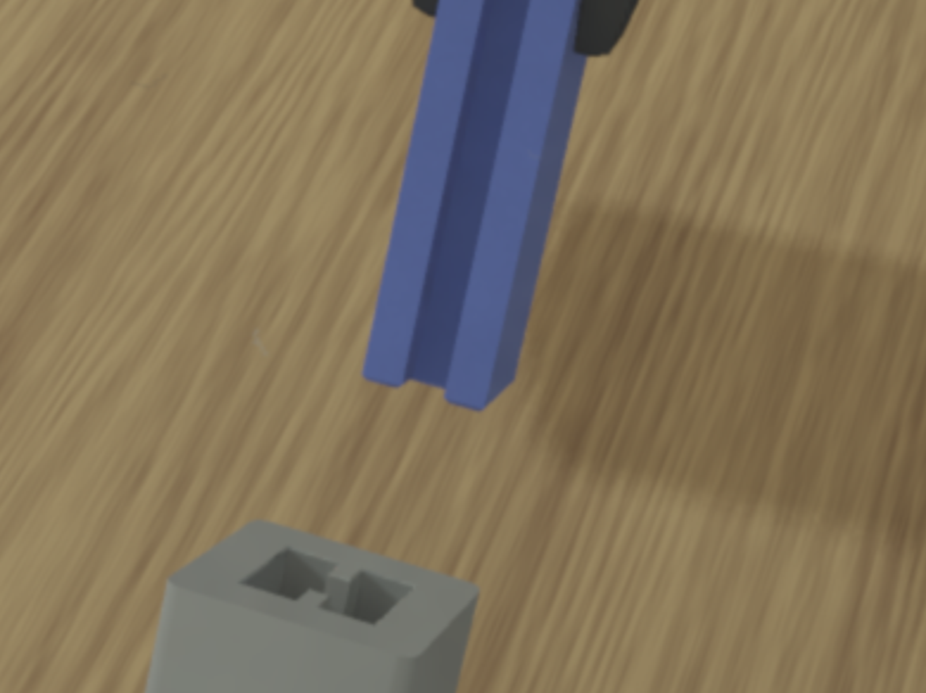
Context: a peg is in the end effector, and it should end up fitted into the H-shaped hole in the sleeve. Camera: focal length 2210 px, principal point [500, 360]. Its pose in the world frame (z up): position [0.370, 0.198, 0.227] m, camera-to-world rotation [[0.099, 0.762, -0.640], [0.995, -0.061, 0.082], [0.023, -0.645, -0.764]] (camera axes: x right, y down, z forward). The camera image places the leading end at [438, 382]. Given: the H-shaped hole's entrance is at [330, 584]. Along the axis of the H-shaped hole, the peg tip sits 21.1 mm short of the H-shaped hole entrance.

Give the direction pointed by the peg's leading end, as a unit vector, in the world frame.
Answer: [0.53, -0.25, -0.81]

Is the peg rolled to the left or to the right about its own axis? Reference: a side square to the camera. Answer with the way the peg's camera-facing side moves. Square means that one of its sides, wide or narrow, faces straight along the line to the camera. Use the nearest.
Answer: Left

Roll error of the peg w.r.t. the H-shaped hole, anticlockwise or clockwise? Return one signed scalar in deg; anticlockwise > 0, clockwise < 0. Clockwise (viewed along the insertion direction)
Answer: 0.9

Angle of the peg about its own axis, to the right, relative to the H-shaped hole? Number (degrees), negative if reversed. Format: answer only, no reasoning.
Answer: 0.9

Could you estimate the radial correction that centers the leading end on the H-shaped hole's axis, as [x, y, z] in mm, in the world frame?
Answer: [-2.4, -5.3, 0.0]

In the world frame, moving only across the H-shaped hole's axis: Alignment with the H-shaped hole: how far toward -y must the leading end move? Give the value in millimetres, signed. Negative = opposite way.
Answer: 5.3

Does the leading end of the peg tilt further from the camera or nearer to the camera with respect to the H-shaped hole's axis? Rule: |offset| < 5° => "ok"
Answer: ok

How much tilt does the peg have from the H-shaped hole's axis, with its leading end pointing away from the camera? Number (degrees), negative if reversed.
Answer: 2.1

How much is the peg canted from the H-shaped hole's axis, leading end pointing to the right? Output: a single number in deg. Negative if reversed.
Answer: 0.5

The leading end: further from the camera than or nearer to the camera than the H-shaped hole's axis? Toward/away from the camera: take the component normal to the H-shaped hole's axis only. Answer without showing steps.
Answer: Nearer

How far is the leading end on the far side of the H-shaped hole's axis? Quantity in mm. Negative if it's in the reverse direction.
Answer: -1.3
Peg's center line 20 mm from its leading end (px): [485, 166]
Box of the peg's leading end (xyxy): [367, 358, 506, 408]
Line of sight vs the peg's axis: 73.8°
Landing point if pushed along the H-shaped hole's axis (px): [389, 602]
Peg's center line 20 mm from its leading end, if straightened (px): [487, 165]
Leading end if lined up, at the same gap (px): [377, 365]
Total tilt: 2.2°
